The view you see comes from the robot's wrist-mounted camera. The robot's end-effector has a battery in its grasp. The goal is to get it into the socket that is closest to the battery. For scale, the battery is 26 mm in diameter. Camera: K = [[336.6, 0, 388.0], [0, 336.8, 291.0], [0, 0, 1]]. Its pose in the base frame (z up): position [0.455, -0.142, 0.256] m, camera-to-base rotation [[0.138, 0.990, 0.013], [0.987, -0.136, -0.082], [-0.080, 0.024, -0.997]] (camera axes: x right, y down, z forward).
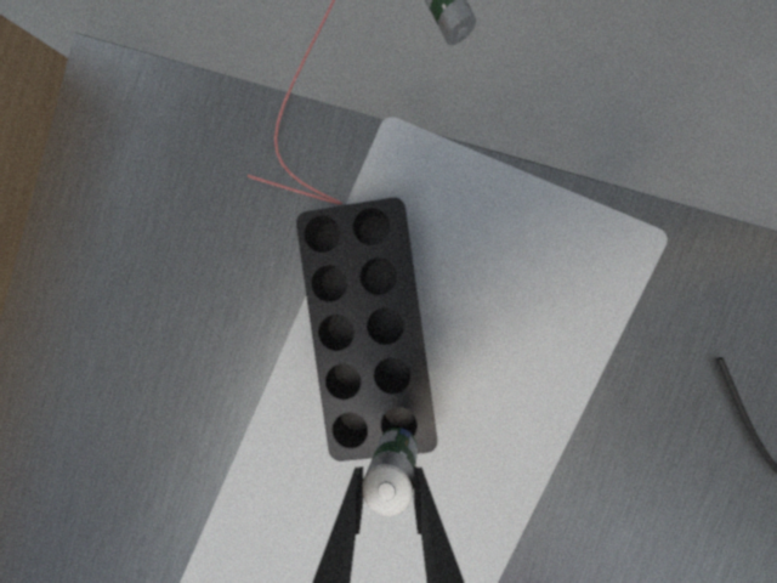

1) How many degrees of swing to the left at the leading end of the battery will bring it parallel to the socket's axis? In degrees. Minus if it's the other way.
4
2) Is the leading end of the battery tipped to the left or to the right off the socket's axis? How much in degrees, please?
right, 4°
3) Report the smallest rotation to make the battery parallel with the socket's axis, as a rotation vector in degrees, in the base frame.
[-3, 3, 0]
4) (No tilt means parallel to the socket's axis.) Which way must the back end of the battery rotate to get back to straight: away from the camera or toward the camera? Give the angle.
Away from the camera, 2°
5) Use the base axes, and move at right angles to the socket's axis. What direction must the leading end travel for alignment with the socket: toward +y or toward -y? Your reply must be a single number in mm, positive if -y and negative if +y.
1
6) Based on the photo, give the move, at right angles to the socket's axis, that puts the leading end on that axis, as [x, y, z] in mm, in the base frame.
[-0.4, -1.0, 0.0]
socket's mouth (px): (398, 425)
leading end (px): (398, 447)
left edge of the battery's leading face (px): (378, 444)
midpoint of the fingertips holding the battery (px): (388, 482)
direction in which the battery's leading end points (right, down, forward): [0.14, 0.02, 0.99]
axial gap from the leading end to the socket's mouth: 34 mm
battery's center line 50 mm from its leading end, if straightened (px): (392, 495)
